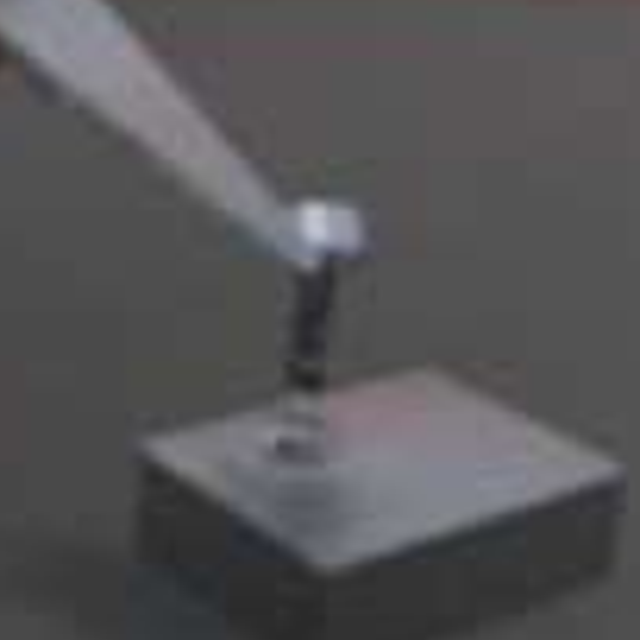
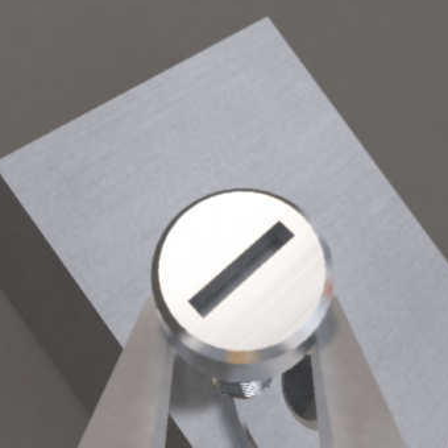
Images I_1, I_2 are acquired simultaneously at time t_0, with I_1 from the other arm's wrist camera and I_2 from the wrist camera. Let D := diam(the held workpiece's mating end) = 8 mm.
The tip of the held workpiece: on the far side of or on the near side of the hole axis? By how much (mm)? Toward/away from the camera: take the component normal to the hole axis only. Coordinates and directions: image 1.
12.1 mm to the far side
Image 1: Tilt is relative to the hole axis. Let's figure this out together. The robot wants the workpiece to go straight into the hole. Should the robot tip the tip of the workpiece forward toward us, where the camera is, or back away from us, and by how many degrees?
Back away from us, 30 degrees.
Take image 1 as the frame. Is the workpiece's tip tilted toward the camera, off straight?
Yes.
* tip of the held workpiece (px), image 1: [304, 402]
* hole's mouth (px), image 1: [292, 440]
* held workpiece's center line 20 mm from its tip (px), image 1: [317, 290]
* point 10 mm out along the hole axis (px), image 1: [295, 385]
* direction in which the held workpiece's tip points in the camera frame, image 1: [-0.12, 0.99, -0.11]
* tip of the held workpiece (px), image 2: [242, 366]
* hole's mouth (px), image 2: [317, 386]
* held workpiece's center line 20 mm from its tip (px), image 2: [242, 317]
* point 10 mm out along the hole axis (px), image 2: [366, 371]
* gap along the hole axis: 2.0 mm
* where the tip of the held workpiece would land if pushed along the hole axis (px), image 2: [234, 369]
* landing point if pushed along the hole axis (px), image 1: [304, 412]
